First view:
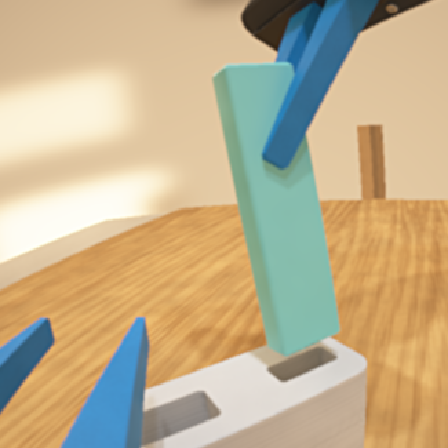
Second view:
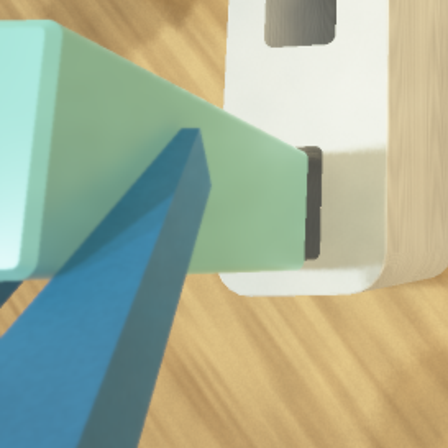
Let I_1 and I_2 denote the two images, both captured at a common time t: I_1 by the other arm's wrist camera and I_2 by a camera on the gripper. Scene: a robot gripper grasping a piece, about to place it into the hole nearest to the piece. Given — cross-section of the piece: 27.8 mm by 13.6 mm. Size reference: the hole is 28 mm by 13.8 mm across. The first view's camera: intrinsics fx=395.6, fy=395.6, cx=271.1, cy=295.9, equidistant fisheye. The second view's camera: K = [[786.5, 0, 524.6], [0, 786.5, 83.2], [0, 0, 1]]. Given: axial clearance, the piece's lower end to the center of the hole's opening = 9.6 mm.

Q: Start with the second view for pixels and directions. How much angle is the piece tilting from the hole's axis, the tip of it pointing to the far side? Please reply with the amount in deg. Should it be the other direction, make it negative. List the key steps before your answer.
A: Tip at (278, 210)
50 mm back along its center line: (193, 192)
If it were straight, that would be at (155, 200)
The difference has a component of 34.3 px to the near side
At about 5.37 px/mm, that's 34.3 / 5.37 = 6.4 mm
Its back end leans asin(6.4 / 50) = 7° that way, so its tip points to the far side
So: 7
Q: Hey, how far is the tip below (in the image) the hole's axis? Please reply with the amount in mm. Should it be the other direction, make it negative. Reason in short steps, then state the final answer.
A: Tip at (278, 210), hole at (294, 203)
Gap along the axis ≈ 9.6 mm
Pushed straight in, it lands at (294, 211)
Its miss has a component of 8.9 px toward the bottom of the picture
Scale that way ≈ 4.11 px/mm
Offset = 8.9 / 4.11 = 2.2 mm
So: 2.2
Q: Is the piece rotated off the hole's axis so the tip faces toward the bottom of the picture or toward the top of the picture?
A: down
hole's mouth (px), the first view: (302, 363)
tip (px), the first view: (305, 341)
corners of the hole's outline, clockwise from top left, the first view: (264, 368), (319, 345), (339, 357), (282, 383)
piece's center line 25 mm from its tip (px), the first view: (294, 281)
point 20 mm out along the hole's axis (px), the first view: (298, 319)
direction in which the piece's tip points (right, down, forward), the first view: [0.19, 0.94, 0.28]
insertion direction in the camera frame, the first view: [0.10, 0.92, 0.38]
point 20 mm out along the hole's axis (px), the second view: (258, 199)
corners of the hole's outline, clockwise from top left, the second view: (270, 147), (322, 145), (319, 260), (265, 261)
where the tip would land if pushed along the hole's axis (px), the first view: (306, 361)
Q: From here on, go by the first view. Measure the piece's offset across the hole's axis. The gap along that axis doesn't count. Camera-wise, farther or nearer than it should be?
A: Farther
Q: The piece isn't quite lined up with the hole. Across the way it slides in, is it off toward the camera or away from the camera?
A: away
